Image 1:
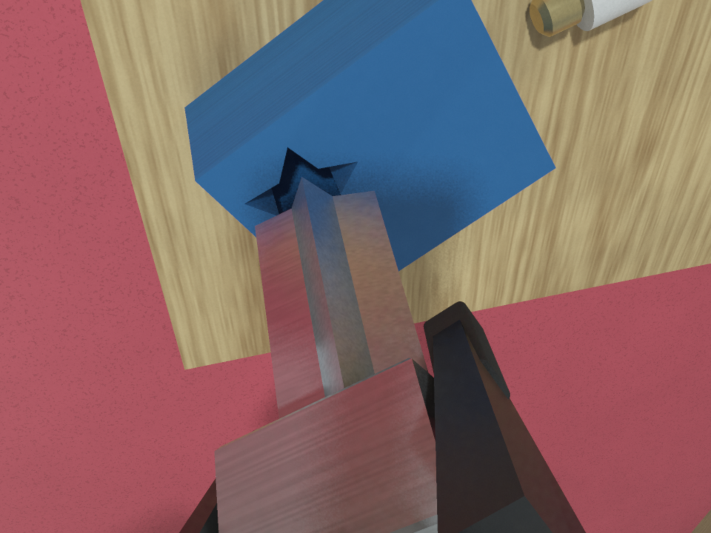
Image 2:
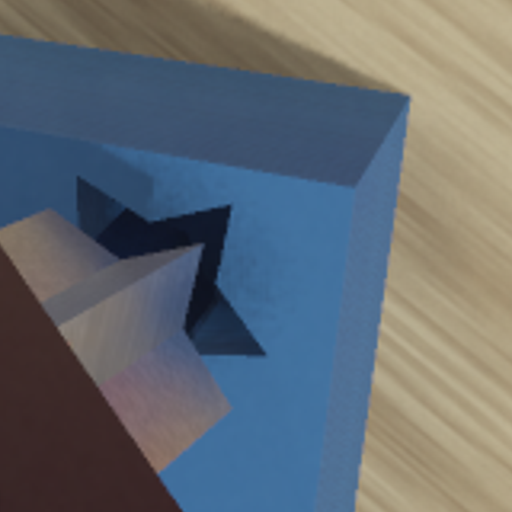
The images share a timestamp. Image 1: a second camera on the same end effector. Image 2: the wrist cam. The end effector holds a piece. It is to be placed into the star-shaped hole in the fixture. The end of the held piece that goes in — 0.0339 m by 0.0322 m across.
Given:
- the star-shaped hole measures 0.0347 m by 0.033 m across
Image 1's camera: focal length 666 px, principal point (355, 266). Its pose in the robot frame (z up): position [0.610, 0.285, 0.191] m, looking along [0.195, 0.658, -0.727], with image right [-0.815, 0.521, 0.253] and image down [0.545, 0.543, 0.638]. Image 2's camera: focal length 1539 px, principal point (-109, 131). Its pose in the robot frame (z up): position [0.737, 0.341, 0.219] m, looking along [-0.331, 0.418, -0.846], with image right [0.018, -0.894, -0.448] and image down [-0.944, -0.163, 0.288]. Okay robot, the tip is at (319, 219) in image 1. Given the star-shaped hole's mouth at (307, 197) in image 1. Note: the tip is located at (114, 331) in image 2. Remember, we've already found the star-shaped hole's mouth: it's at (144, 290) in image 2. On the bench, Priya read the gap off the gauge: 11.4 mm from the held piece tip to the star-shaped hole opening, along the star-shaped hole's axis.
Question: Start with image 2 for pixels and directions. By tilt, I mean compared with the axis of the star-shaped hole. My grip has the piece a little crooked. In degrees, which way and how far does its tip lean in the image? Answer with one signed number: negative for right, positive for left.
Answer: -5°
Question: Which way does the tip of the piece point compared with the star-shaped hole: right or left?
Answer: Right
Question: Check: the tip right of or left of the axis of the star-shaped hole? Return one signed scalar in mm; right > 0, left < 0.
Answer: -0.3
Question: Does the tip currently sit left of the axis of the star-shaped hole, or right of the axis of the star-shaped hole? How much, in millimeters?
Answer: Left, 0.3 mm
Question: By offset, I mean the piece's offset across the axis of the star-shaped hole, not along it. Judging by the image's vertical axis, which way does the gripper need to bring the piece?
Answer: Up
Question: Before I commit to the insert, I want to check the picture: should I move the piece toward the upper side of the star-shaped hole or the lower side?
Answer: Move it toward the upper side in the picture.
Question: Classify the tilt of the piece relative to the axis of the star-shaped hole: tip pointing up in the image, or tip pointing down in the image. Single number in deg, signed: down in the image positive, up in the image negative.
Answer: 8
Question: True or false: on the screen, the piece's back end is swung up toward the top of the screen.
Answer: True
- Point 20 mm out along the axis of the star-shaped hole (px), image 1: (322, 239)
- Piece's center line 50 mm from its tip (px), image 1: (351, 372)
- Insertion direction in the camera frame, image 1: [-0.25, -0.64, 0.73]
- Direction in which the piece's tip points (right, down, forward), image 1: [-0.19, -0.75, 0.63]
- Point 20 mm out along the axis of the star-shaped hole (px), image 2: (94, 351)
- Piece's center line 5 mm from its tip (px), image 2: (98, 340)
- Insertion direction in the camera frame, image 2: [0.45, -0.29, 0.85]
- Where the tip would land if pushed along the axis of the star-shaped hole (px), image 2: (142, 297)
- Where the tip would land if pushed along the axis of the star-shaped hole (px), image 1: (310, 196)
